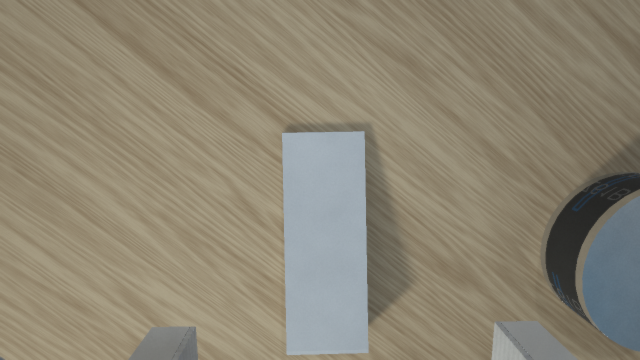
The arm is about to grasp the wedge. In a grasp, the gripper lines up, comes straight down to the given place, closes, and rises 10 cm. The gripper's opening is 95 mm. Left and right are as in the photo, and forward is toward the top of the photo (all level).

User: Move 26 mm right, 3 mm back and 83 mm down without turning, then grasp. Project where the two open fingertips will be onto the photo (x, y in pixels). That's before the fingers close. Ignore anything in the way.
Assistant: [291, 263] and [469, 260]

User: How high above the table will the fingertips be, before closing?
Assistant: 9 mm

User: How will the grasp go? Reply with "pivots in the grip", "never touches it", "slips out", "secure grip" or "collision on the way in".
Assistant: collision on the way in

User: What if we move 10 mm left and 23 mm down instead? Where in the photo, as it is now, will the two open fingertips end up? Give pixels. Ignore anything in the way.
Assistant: [188, 318] and [438, 314]

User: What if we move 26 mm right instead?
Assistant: [279, 353] and [570, 348]

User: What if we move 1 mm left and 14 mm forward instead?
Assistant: [191, 312] and [490, 308]

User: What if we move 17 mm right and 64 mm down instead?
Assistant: [272, 272] and [468, 269]

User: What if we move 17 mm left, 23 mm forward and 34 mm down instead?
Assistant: [177, 250] and [417, 247]
